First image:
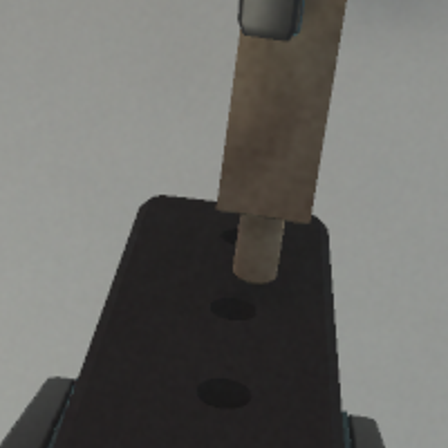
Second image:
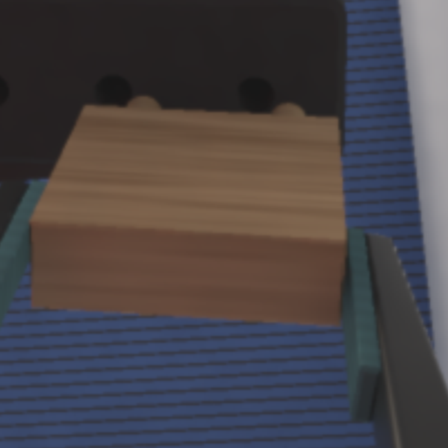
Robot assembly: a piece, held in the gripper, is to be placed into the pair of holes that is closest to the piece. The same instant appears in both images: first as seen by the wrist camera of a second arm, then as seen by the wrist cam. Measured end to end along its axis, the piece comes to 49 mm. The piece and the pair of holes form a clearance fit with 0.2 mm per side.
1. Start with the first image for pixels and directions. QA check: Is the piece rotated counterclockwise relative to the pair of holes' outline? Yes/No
No
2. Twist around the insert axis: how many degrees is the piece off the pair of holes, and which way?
1.7°, clockwise
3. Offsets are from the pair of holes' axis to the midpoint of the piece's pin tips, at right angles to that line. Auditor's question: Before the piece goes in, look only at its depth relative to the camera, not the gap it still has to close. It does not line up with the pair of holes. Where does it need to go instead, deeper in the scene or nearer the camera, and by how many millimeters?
Nearer the camera, 5.7 mm
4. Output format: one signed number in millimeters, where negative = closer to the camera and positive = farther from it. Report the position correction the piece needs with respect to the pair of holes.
-5.7
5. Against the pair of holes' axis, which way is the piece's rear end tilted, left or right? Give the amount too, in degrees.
Right, 1.1°
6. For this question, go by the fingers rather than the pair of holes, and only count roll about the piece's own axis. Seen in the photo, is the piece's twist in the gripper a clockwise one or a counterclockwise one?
It's a counterclockwise twist.
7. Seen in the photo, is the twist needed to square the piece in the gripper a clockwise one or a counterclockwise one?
It's a clockwise twist.
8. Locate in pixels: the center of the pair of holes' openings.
[237, 270]
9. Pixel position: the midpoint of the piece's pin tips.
[259, 240]
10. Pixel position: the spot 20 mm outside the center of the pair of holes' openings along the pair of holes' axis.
[253, 141]
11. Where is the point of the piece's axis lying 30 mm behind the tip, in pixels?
[288, 48]
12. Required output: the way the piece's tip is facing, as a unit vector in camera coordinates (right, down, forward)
[-0.12, 0.94, 0.33]
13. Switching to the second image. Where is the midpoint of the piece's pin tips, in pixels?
[216, 115]
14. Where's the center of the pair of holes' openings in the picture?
[184, 93]
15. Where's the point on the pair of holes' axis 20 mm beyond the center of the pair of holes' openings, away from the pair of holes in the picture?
[171, 142]
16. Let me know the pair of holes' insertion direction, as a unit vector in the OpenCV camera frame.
[0.06, -0.25, 0.97]
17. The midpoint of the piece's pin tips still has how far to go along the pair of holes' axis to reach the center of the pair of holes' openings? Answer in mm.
2.7 mm
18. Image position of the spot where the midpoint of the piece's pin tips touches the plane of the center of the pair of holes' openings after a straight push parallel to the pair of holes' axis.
[217, 109]
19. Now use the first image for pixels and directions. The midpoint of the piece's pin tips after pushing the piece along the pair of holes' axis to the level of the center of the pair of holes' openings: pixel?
[257, 256]
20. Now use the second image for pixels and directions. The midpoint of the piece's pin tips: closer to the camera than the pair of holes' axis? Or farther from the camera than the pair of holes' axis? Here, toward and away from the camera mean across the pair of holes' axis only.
Farther
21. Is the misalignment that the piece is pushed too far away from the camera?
Yes
